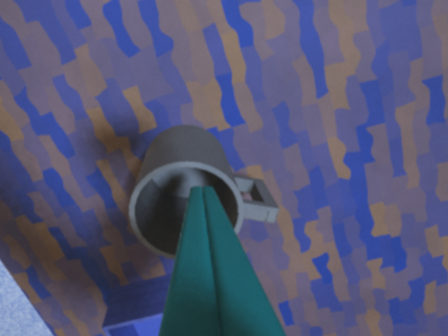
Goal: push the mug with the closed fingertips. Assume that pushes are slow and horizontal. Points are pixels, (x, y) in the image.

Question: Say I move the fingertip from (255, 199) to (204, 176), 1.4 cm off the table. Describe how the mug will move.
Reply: It slides along with almost no turn.
